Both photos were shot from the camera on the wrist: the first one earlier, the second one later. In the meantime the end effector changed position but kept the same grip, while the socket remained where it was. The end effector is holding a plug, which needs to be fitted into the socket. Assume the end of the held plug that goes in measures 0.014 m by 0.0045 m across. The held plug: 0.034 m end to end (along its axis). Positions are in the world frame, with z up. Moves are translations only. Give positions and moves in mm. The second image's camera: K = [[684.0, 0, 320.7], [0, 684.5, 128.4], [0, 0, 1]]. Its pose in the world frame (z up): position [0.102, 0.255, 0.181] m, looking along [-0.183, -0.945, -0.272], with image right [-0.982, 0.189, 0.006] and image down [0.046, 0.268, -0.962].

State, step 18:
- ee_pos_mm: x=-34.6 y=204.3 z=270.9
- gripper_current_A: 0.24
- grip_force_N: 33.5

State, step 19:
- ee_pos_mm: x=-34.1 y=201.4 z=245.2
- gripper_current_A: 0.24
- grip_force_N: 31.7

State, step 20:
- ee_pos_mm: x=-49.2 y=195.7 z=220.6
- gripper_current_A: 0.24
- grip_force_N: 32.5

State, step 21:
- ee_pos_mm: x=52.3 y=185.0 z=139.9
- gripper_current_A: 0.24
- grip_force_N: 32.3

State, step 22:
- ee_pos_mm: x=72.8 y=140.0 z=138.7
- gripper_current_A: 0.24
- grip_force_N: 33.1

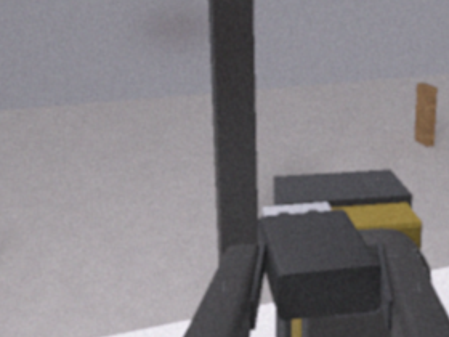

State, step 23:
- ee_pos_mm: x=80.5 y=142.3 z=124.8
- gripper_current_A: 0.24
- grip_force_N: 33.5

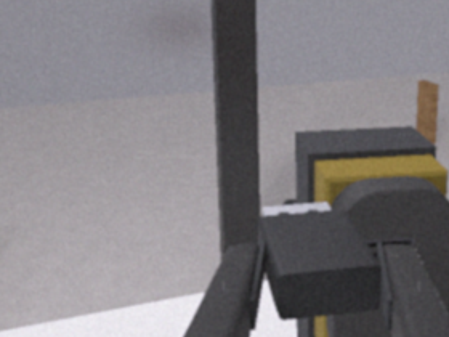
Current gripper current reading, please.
0.24 A
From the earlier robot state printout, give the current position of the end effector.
x=80.5 y=142.3 z=124.8
